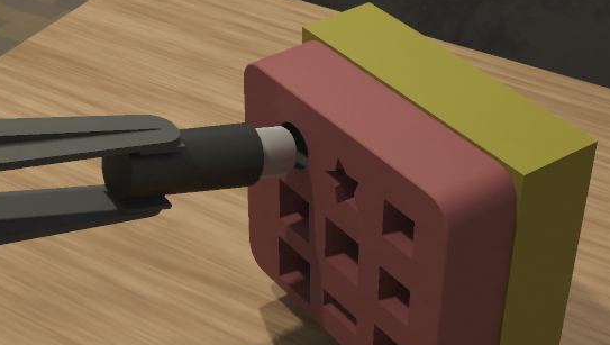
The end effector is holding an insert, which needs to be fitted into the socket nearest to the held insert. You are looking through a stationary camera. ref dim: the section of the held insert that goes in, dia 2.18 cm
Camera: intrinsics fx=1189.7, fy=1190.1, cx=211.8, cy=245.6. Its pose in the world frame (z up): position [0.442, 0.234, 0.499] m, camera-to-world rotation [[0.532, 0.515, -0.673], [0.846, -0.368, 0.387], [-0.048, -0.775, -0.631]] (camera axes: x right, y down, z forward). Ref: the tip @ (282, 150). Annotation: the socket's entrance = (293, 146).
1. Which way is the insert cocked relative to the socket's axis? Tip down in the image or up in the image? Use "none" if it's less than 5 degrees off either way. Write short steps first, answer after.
Tip at (282, 150)
50 mm back along its center line: (186, 160)
If it were straight, that would be at (185, 190)
The difference has a component of 26.9 px up in the image
At about 2.37 px/mm, that's 26.9 / 2.37 = 11.4 mm
Its rear end leans asin(11.4 / 50) = 13° that way, so its tip points down in the image
Answer: down
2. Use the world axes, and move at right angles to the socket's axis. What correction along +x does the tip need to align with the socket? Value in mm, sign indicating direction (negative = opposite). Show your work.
Move down in the image ≈ -0.1 mm, along [0.64, 0.00, -0.77]
Move farther from the camera ≈ 3.3 mm, along [-0.77, 0.00, -0.64]
x: -0.1 × 0.64 + 3.3 × -0.77 = -2.6 mm
Answer: -2.6
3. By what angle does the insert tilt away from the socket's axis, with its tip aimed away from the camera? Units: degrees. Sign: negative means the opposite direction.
9
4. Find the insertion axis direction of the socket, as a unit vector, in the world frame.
[0.00, 1.00, 0.00]
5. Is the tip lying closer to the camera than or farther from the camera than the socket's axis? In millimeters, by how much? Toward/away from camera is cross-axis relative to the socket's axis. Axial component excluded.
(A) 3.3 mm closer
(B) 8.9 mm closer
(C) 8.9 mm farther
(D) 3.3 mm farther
A
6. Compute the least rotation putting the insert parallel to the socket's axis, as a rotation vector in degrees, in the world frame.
[16, 0, 1]
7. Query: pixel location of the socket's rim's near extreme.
(304, 141)
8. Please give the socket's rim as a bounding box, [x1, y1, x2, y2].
[279, 122, 307, 169]
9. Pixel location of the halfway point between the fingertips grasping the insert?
(166, 163)
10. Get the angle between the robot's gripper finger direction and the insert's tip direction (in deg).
0 degrees
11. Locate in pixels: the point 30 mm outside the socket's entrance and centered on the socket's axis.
(237, 169)
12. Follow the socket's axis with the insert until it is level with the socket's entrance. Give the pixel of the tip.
(296, 145)
